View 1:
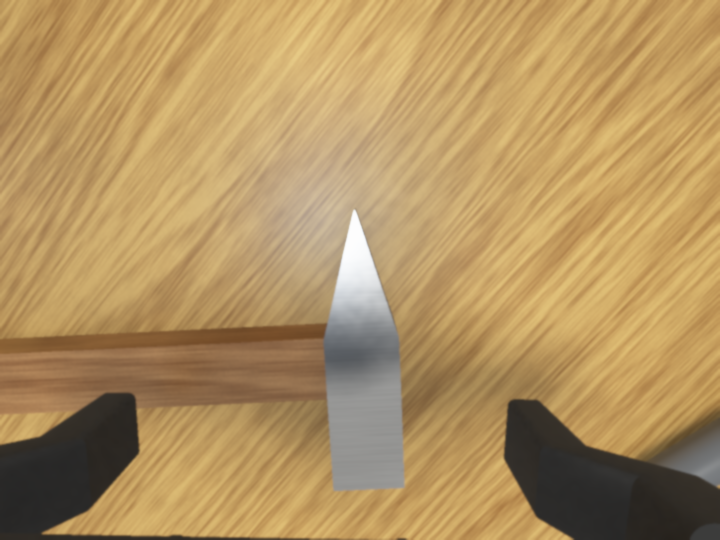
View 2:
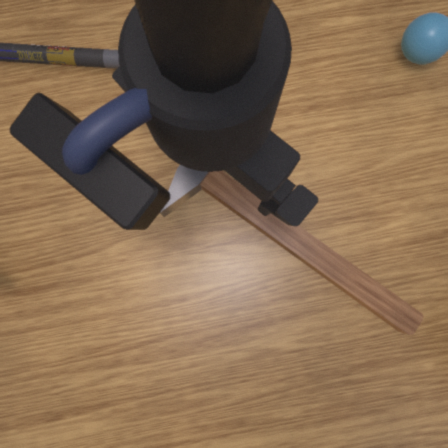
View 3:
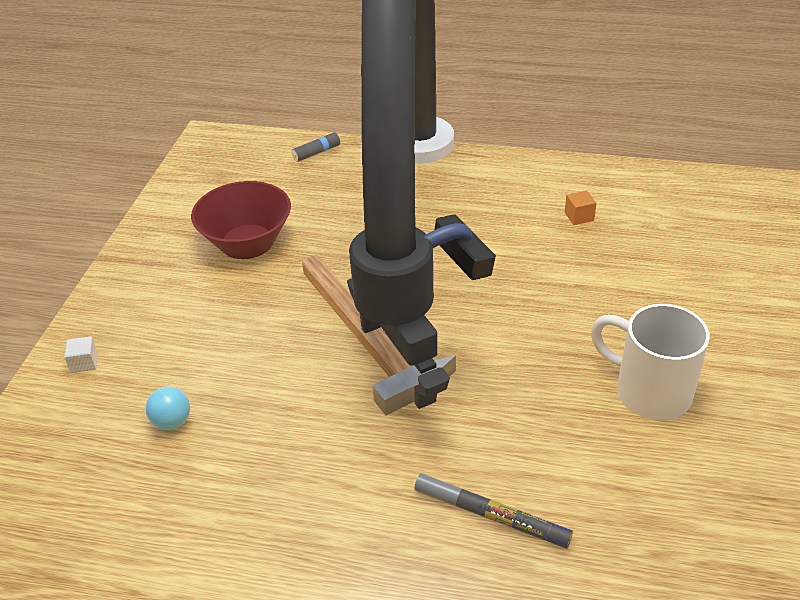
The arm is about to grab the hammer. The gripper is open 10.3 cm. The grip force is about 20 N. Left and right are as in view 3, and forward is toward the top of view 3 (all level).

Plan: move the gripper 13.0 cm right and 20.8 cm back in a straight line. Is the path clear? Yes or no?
Yes
